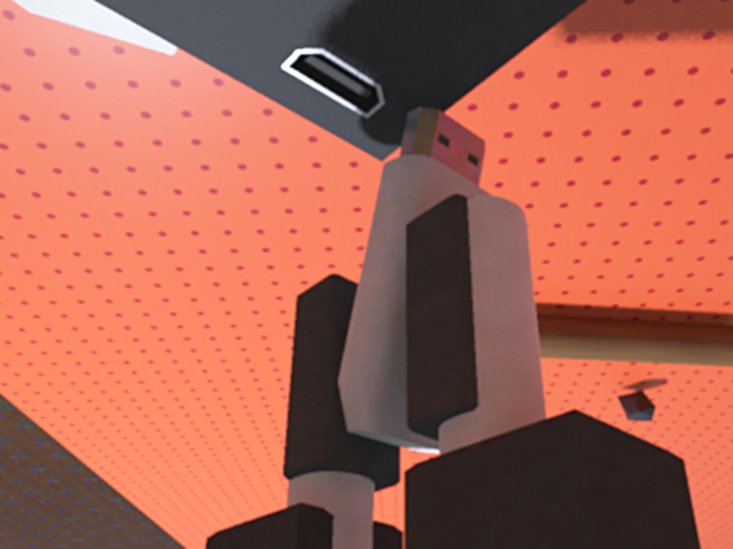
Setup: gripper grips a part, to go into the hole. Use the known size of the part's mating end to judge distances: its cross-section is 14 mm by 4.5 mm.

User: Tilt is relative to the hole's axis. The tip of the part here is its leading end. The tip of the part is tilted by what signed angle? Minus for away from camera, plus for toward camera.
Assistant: +13°

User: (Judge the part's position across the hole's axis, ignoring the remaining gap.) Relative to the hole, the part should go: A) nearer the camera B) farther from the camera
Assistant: A

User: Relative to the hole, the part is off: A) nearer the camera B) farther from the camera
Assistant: B

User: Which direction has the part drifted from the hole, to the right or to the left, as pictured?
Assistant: It has drifted to the right.

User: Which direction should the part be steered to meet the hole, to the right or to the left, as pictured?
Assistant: It should be steered to the left.

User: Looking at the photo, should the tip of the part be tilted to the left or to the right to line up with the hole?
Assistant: To the left.

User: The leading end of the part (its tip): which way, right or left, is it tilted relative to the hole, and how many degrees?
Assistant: Right, 12°
